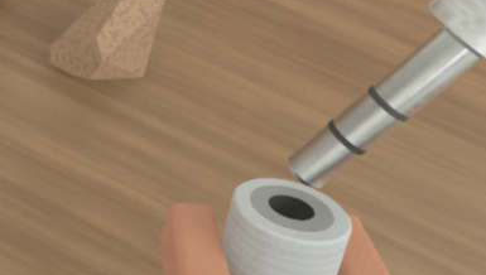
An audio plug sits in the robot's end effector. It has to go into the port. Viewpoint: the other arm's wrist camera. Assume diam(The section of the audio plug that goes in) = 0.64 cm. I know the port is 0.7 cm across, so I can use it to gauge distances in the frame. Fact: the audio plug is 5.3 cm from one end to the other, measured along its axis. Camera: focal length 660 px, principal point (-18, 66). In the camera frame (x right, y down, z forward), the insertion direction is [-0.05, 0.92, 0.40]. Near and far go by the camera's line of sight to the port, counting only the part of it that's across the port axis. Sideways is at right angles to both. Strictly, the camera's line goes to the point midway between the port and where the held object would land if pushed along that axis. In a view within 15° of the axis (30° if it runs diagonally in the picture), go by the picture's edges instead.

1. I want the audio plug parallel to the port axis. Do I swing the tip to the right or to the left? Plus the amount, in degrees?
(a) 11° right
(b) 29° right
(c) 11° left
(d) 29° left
b
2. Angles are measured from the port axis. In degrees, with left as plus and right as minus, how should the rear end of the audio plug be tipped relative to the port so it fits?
+29°
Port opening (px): (291, 207)
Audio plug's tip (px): (300, 174)
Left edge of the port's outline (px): (268, 200)
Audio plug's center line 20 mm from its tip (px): (406, 88)
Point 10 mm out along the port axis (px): (306, 153)
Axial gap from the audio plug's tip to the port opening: 6.2 mm
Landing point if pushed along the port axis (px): (291, 207)
